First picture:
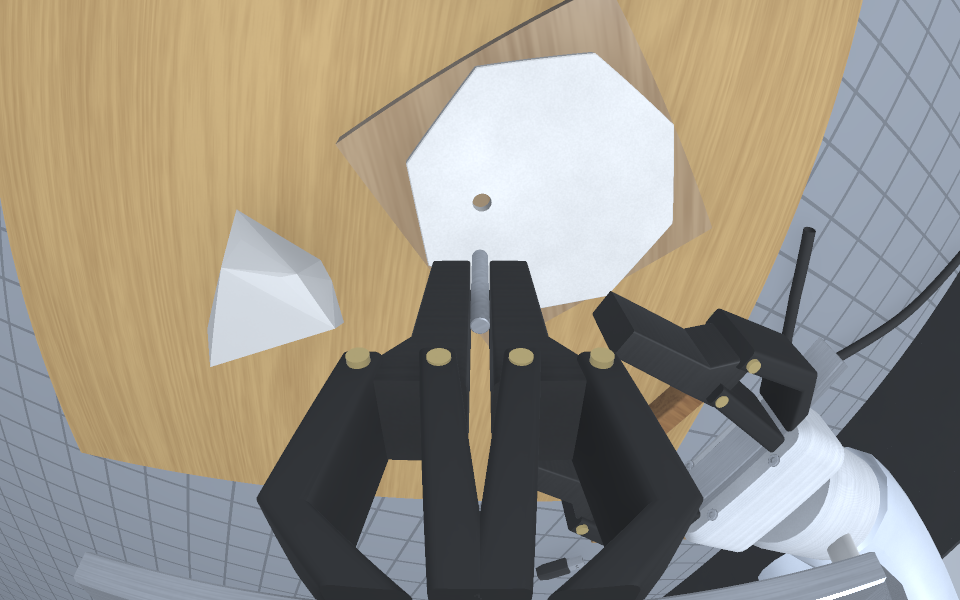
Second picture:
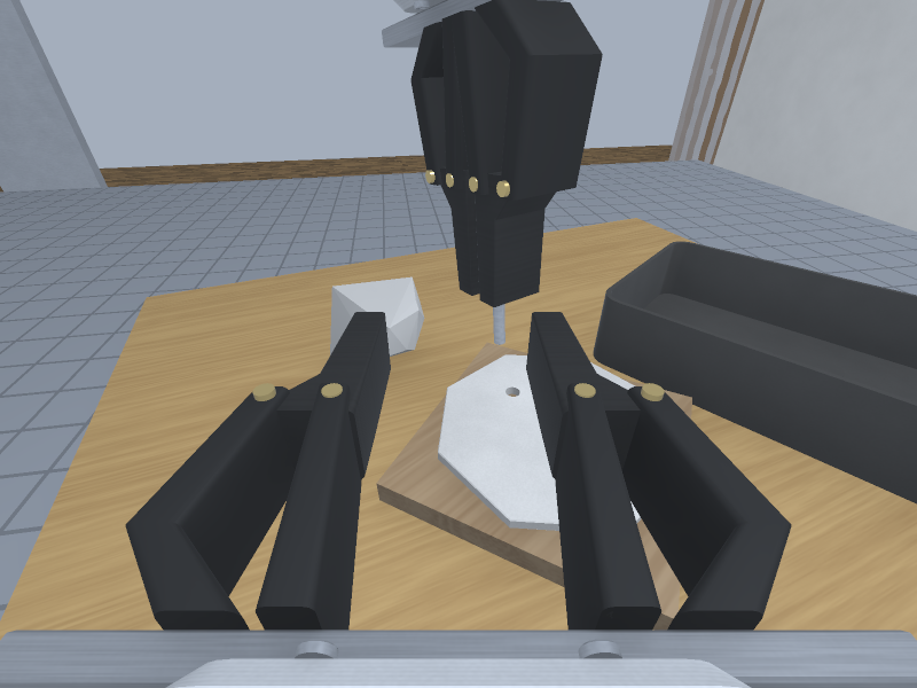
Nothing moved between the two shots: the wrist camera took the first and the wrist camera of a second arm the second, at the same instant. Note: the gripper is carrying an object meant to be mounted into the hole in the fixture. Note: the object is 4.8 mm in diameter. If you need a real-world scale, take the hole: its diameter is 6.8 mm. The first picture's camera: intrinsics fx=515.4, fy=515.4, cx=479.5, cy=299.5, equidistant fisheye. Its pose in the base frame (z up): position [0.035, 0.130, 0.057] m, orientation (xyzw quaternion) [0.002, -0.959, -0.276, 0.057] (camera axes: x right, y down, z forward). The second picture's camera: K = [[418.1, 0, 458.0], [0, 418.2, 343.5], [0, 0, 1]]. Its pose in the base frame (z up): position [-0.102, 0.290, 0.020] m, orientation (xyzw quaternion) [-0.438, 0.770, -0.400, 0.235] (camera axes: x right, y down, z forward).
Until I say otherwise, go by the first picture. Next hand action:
Tilt the object's tail end 6.0° to the right, pivoting on its leading end. Shift the object 5.2 mm to the right and 5.3 mm nearer to the camera. Then slide it straight in.
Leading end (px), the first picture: (480, 256)
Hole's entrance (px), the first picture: (482, 202)
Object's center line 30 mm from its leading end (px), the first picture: (480, 310)
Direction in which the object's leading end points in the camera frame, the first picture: [0.00, -0.53, 0.85]
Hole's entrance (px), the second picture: (512, 391)
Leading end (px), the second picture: (499, 342)
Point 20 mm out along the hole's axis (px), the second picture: (515, 357)
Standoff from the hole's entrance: 28.3 mm
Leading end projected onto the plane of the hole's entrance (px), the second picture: (496, 392)
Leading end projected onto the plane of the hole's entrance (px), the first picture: (471, 219)
